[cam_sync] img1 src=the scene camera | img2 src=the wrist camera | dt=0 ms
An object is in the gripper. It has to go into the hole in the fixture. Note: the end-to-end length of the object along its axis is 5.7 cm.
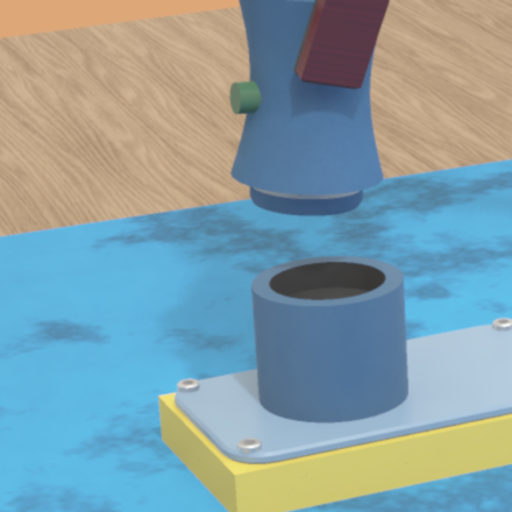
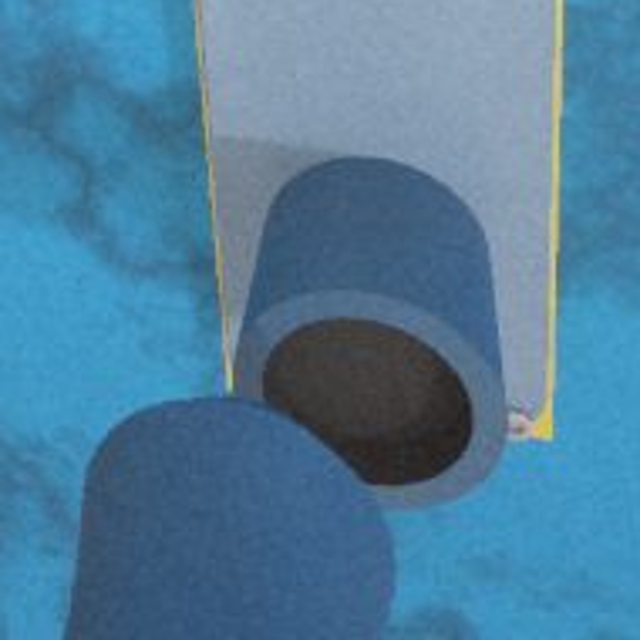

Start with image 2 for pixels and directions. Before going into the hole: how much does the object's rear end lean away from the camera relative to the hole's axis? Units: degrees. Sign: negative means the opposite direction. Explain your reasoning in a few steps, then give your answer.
Leading end at (241, 489)
10 mm back along its center line: (228, 558)
If it were straight, that would be at (228, 564)
The difference has a component of 5.3 px toward the camera
At about 5.78 px/mm, that's 5.3 / 5.78 = 0.9 mm
Its rear end leans asin(0.9 / 10) = 5° that way, so its leading end points away from the camera
Final answer: -5
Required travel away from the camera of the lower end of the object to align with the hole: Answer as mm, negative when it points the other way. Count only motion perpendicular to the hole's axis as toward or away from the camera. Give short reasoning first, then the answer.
Image 2: leading end at (241, 489), hole at (364, 403)
Image 1: leading end at (305, 201), hole at (327, 280)
Let g be the gap along the axis, d the offset away from image 2's camera, and s the offset to the right in image 2
s ≈ -15.3 mm
In image 2 it looks 13.0 mm out along the axis: 0.73 g + 0.68 d + 0.04 s = 13.0
In image 1 it looks -4.5 mm across the axis (right is positive): -0.97 d + 0.23 s = -4.5
Solving: g = 17.7 mm, d = 1.0 mm
Final answer: -1.0
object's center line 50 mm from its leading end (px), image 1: (312, 15)
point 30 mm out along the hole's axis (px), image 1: (321, 170)
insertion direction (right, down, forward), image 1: [0.07, 0.94, 0.35]
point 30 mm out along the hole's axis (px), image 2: (351, 618)
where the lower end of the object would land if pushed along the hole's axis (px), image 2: (261, 382)
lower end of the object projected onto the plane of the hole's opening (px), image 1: (309, 263)
